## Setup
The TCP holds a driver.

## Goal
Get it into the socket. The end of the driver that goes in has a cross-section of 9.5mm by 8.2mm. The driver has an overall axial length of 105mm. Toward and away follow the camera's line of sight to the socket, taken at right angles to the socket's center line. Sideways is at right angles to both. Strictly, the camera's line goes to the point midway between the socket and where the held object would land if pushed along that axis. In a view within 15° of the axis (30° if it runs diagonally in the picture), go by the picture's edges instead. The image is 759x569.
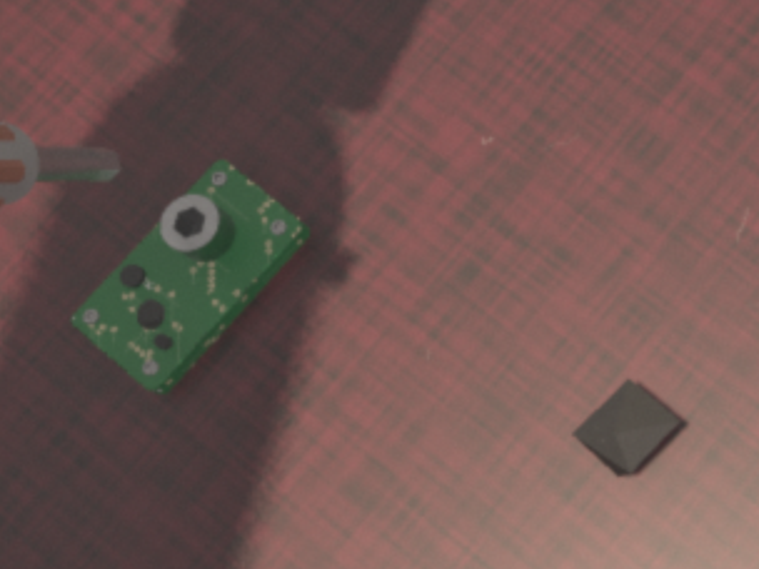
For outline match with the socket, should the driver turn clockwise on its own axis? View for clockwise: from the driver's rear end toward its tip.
Yes

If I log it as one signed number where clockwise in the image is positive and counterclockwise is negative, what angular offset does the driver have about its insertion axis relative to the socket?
-17°

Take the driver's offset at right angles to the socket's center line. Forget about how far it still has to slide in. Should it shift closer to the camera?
Yes

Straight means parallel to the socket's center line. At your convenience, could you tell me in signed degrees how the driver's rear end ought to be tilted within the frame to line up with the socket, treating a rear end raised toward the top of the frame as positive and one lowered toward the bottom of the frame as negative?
+19°

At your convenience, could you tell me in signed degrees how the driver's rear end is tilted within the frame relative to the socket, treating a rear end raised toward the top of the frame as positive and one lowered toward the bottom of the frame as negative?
-19°

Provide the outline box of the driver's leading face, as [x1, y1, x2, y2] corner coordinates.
[94, 150, 119, 177]

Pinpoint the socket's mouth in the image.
(189,222)

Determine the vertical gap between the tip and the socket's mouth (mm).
34.4 mm

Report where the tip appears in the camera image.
(107,163)

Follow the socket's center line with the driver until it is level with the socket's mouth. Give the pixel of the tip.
(163,201)
